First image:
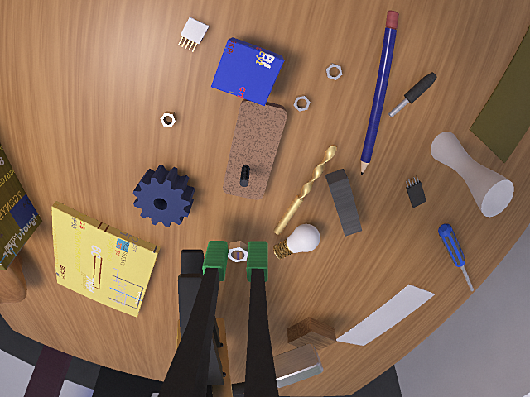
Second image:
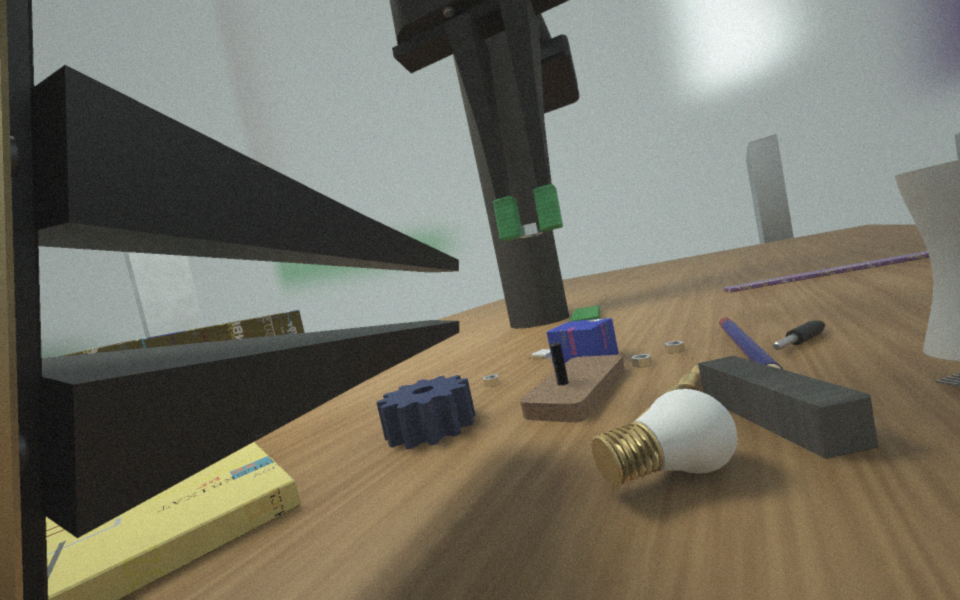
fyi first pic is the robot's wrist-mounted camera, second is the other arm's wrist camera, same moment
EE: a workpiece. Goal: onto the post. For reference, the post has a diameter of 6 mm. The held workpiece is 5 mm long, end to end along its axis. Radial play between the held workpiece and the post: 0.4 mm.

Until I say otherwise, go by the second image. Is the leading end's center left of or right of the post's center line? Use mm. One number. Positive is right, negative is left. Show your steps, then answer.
Leading end at [531, 235], post at [555, 343]
Gap along the axis ≈ 54.2 mm
Pushed straight on, it lands at [553, 346]
Its miss has a component of 1.9 px left
Scale that way ≈ 2.07 px/mm
Offset = 1.9 / 2.07 = 0.9 mm
So: -0.9

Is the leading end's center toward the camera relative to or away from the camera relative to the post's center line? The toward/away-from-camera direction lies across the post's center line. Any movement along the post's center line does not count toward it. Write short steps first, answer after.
The second image: leading end at [531, 235], post at [555, 343]
The first image: leading end at [238, 247], post at [244, 183]
Let g be the gap along the axis, d the offset away from the second image's camera, and s the offset to the right in the second image
s ≈ -0.9 mm
In the second image it looks 52.1 mm out along the axis: 0.98 g + 0.2 d = 52.1
In the first image it looks 32.7 mm out along the axis: 0.53 g - 0.8 d - 0.29 s = 32.7
Solving: g = 54.1 mm, d = -4.7 mm
So: Toward
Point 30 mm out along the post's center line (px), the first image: [240, 211]
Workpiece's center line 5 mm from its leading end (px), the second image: [529, 225]
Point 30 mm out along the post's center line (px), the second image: [543, 284]
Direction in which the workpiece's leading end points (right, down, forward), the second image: [0.21, 0.98, 0.06]
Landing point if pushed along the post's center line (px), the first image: [244, 189]

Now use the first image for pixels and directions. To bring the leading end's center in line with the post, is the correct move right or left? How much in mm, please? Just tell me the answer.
Left, 0.7 mm

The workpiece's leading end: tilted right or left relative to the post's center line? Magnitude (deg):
0°

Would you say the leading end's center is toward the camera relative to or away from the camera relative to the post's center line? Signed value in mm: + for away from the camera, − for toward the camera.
+4.7

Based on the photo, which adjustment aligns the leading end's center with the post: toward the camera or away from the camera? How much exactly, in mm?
Toward, 4.7 mm
